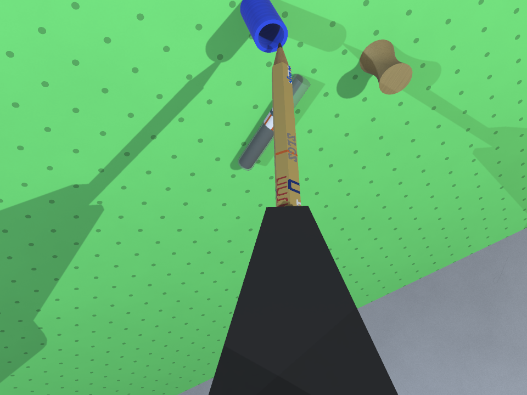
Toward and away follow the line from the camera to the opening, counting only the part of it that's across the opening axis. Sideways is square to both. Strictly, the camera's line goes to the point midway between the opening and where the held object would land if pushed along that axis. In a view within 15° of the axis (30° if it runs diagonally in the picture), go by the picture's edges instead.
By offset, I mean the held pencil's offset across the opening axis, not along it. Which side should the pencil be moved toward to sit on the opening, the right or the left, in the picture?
left

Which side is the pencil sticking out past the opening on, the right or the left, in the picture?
right

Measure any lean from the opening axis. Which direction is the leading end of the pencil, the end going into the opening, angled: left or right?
right

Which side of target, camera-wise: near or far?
Far.

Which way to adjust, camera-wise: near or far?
Near.
